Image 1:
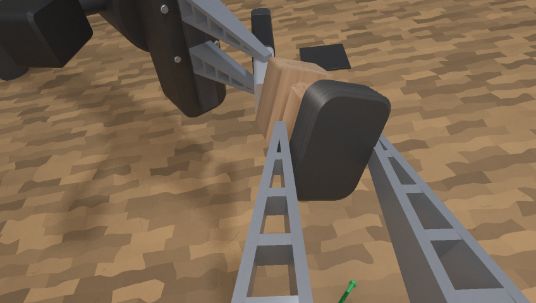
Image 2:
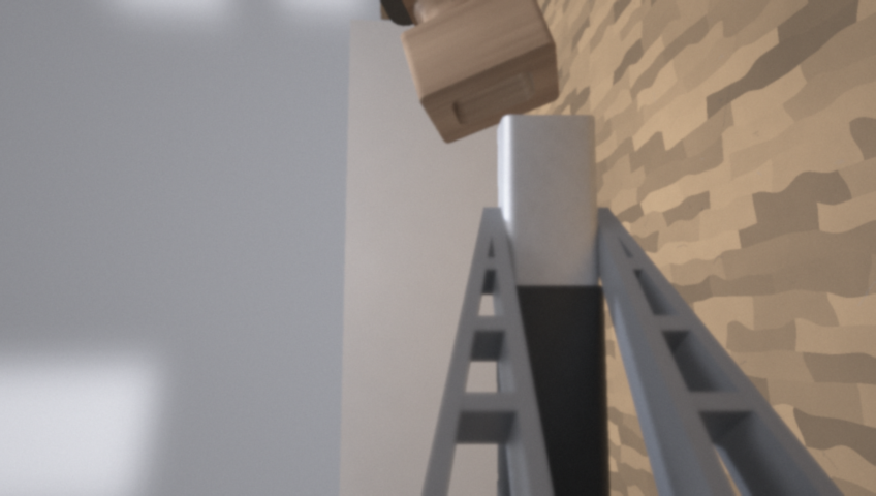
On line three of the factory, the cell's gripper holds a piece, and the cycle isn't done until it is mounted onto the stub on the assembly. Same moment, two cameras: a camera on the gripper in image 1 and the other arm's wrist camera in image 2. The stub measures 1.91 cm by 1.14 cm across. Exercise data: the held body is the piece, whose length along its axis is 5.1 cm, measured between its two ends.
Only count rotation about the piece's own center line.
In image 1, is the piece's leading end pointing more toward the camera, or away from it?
Away
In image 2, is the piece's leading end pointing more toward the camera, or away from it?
Toward
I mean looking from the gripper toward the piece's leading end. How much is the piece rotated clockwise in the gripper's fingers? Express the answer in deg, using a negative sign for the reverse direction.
12
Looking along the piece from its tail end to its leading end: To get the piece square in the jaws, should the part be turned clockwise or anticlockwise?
Anticlockwise
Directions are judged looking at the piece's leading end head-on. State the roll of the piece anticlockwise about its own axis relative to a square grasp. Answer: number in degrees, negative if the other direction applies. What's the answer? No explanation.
12
